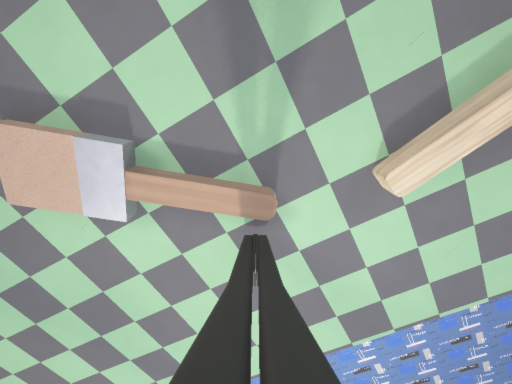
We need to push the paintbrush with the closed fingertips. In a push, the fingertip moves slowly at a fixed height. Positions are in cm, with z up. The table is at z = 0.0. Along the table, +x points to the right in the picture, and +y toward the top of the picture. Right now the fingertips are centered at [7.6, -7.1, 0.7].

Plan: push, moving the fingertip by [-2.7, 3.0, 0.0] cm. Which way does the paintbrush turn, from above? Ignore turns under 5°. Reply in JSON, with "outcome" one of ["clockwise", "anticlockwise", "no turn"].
{"outcome": "anticlockwise"}

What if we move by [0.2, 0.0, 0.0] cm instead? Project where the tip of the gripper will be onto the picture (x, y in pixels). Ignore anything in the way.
[257, 240]
